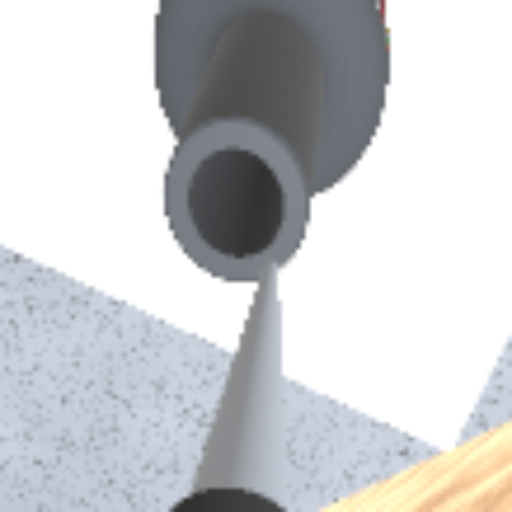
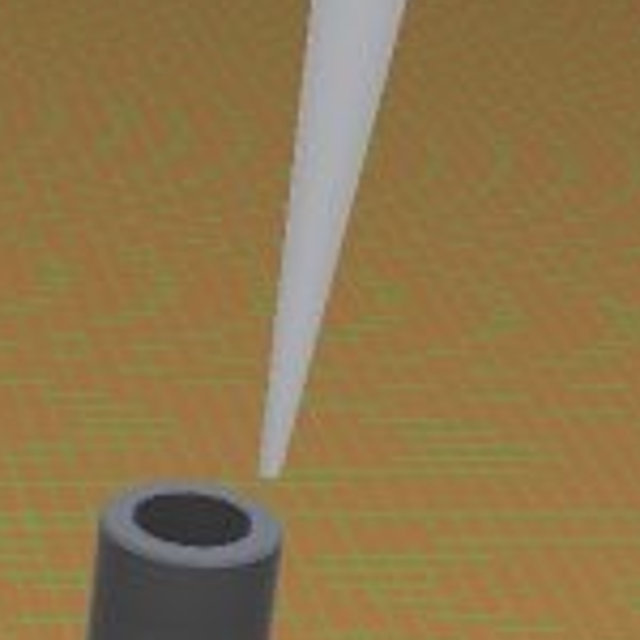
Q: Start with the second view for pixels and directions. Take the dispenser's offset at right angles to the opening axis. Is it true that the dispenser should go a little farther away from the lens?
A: No
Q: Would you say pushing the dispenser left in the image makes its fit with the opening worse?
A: No
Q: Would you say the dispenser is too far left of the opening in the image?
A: No
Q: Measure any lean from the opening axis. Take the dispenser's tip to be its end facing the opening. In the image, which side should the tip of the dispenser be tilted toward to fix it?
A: Right
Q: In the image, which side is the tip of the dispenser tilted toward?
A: Left
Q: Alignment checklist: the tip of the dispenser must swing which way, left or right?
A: right
